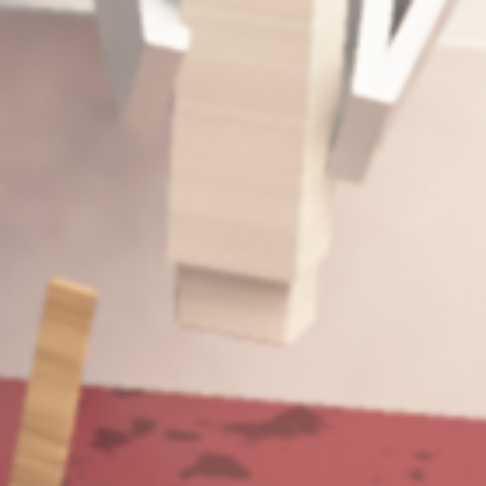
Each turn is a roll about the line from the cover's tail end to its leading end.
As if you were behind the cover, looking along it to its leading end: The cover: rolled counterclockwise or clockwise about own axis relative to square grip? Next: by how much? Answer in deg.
20° clockwise
